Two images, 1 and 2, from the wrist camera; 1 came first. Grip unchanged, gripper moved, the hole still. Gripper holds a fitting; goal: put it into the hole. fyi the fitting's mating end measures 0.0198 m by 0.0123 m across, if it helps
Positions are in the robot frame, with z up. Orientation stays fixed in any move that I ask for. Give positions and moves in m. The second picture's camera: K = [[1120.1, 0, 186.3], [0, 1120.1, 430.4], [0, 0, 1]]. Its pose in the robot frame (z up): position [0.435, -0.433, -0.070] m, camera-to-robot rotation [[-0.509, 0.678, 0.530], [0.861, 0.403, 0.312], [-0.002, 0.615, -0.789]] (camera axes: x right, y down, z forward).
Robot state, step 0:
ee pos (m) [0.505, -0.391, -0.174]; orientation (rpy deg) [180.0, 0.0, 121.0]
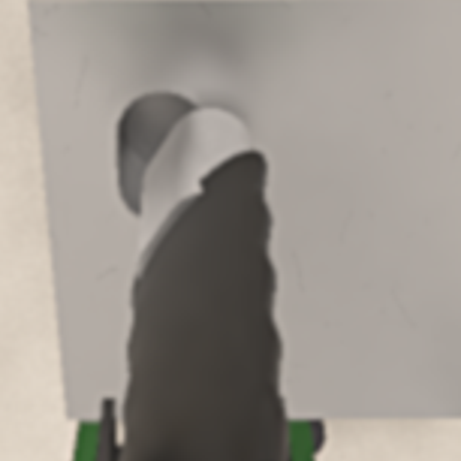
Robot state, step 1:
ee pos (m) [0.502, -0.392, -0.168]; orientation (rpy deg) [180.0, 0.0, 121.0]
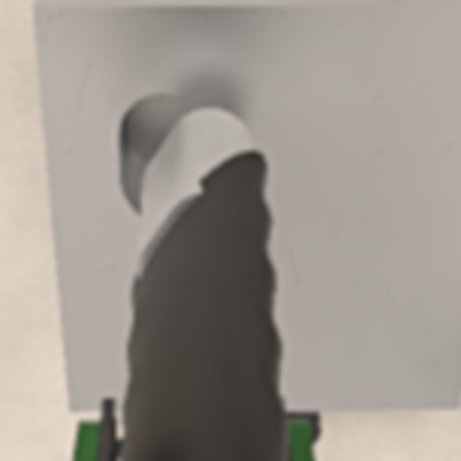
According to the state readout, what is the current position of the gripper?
[0.502, -0.392, -0.168]
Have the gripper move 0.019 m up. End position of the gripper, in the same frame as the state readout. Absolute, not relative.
[0.502, -0.392, -0.149]
